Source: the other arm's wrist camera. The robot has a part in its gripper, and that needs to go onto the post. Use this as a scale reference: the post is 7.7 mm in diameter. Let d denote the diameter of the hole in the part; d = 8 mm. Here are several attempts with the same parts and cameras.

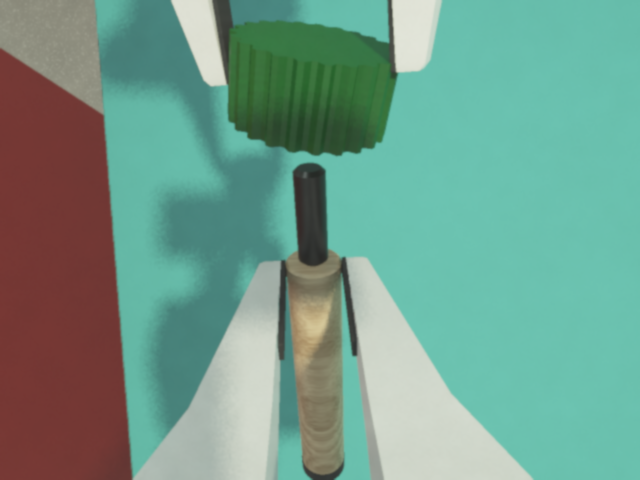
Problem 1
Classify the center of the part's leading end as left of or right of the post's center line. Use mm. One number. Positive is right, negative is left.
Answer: 0.1
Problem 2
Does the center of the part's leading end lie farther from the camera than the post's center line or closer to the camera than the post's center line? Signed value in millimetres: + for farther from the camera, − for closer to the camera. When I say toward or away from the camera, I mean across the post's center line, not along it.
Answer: 0.0
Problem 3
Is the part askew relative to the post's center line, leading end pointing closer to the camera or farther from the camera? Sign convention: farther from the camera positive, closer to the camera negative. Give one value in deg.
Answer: 4.1
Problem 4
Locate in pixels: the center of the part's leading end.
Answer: (307, 121)
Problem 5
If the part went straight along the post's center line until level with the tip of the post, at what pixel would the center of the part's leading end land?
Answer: (309, 167)

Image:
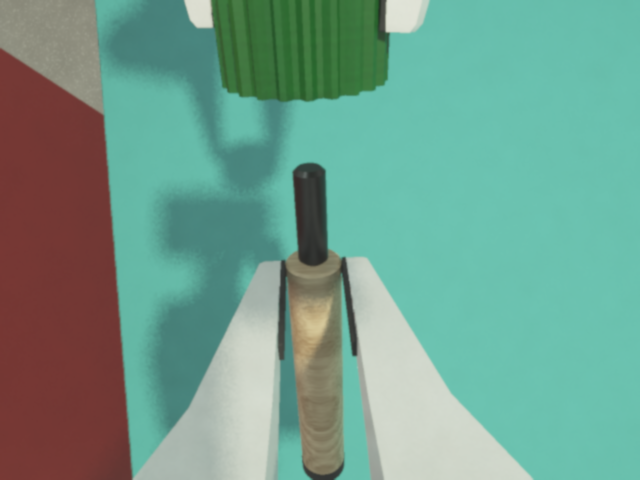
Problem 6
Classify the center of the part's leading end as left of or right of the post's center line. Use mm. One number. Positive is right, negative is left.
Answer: 0.1
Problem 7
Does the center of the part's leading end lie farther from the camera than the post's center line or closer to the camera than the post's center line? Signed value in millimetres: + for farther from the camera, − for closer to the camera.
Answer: 0.0
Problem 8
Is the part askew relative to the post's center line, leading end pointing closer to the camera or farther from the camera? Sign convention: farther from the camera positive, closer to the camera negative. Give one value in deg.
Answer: 0.1
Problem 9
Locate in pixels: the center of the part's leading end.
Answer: (305, 79)
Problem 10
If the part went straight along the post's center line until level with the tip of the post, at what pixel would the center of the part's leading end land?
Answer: (309, 167)
